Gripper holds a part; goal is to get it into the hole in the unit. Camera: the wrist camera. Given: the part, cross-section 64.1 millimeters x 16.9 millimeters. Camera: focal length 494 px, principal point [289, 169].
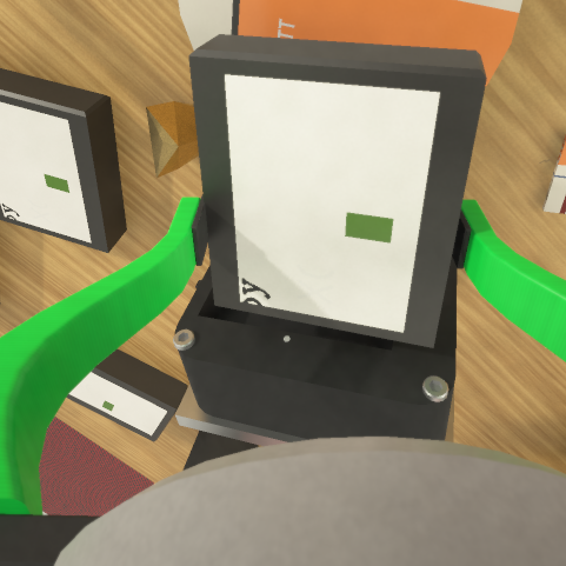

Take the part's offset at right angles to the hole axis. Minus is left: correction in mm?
-9 mm

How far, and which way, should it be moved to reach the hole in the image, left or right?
9 mm left

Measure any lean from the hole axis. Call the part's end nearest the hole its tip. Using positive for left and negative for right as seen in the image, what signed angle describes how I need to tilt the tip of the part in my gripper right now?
-5°

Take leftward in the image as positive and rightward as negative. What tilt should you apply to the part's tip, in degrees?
-5°

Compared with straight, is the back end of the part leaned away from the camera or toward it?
Away from the camera

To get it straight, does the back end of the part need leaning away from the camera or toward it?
Toward the camera

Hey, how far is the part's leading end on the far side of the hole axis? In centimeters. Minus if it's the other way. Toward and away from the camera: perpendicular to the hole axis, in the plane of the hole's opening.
-1.1

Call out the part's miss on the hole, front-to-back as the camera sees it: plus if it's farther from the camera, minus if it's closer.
-11 mm

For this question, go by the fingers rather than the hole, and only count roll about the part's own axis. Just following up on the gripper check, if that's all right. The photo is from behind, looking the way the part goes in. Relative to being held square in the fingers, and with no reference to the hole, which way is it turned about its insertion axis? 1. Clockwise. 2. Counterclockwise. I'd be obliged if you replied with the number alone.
1

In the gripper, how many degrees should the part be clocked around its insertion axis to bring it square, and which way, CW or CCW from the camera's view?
14° CCW

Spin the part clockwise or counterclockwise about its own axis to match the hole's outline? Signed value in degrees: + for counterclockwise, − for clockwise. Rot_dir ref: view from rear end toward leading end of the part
-1

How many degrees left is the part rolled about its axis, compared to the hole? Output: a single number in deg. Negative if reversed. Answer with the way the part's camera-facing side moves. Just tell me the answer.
-1
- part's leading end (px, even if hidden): [324, 308]
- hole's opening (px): [296, 310]
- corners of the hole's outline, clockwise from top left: [217, 276], [397, 304], [391, 350], [197, 315]
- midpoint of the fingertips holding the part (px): [327, 213]
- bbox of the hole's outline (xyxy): [197, 276, 397, 350]
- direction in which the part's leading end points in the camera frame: [0.00, 0.87, 0.49]
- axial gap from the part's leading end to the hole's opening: 1.3 cm
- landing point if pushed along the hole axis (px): [326, 334]
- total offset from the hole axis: 1.4 cm
